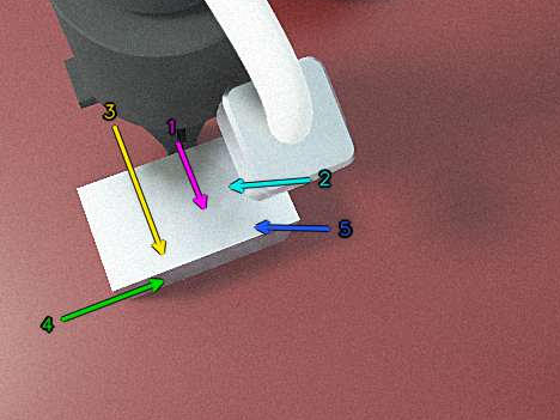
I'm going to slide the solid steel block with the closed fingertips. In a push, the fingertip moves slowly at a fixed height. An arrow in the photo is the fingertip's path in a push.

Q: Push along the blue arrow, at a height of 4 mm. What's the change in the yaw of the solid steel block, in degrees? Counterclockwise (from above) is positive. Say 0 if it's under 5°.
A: 0

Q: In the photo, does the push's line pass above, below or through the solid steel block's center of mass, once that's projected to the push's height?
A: Through it

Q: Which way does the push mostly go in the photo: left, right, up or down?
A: left

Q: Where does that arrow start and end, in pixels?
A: From (328, 228) to (257, 227)
